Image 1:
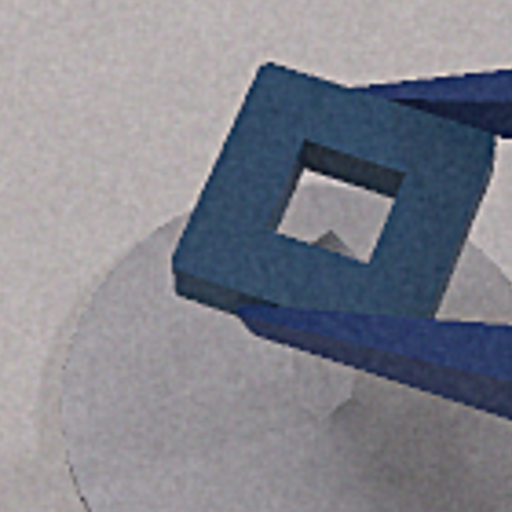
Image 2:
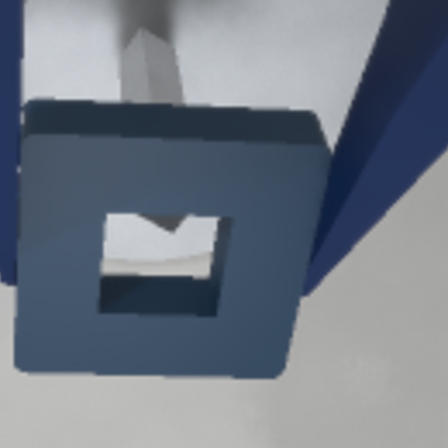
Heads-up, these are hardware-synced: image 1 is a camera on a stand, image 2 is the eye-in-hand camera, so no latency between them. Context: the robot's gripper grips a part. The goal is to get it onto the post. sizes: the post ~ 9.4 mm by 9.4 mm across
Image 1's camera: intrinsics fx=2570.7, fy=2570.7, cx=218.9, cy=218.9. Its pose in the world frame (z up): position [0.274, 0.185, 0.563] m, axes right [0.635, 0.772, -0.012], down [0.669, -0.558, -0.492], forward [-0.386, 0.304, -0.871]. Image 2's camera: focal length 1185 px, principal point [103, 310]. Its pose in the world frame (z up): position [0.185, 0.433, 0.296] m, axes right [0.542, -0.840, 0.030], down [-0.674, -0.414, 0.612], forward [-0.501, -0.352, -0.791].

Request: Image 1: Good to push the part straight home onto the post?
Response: No. Twist the part 29° clockwise, as seen from its back end. Then push it straight on.
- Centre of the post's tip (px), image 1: [328, 257]
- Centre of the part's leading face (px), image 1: [335, 229]
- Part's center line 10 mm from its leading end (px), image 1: [335, 204]
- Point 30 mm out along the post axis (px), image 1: [332, 182]
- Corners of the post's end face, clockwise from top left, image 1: [295, 255], [331, 229], [361, 260], [326, 287]
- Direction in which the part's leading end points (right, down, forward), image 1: [0.03, 0.48, 0.88]
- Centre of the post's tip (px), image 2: [166, 204]
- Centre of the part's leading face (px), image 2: [157, 227]
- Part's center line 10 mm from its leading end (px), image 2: [162, 260]
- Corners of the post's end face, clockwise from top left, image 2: [160, 174], [201, 198], [172, 233], [131, 211]
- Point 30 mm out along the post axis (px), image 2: [179, 303]
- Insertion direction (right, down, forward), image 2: [-0.03, -0.61, 0.79]
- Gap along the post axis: 8 mm
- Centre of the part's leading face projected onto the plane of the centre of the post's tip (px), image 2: [155, 203]
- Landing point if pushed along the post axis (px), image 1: [333, 249]
